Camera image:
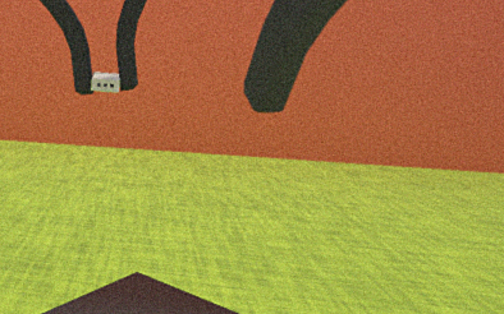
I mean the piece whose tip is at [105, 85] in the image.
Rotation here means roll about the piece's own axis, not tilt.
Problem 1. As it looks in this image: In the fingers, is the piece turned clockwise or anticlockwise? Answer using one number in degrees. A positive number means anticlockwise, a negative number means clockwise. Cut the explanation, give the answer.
-11
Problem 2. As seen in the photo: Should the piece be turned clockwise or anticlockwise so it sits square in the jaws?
anticlockwise
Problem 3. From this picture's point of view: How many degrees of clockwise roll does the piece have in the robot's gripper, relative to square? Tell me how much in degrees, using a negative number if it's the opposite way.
+11
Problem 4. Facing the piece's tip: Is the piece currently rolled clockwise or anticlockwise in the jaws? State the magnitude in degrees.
11 deg clockwise
